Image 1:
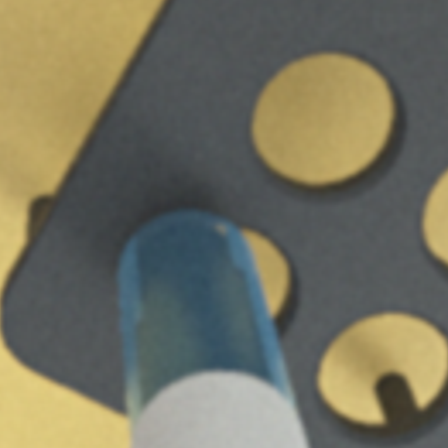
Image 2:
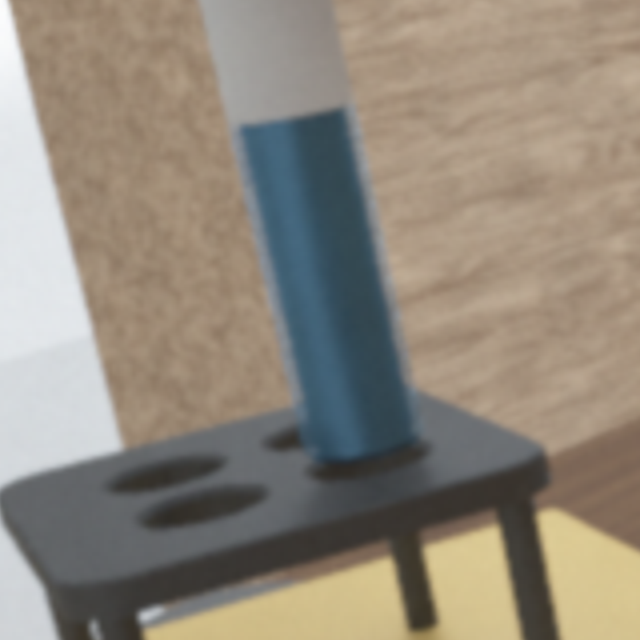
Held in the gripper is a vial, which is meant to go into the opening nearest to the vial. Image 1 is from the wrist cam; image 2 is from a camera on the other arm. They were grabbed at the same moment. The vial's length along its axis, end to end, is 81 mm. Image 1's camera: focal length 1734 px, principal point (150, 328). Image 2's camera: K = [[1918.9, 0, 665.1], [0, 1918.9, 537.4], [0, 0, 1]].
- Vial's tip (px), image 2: (366, 447)
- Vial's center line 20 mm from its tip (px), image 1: (200, 350)
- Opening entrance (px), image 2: (368, 459)
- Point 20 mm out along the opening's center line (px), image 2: (334, 303)
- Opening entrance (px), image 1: (222, 295)
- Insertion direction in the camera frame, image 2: [0.16, 0.94, 0.31]
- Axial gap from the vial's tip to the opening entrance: 3 mm
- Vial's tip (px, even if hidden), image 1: (187, 272)
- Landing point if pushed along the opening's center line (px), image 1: (185, 262)
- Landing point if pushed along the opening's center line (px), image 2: (371, 470)
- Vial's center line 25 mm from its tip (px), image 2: (321, 246)
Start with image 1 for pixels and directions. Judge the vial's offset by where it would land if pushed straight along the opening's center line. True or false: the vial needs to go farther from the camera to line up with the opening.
True
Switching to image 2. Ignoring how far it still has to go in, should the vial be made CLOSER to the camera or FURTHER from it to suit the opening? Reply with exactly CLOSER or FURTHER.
FURTHER
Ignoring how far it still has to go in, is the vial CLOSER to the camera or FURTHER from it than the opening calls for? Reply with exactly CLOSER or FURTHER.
CLOSER
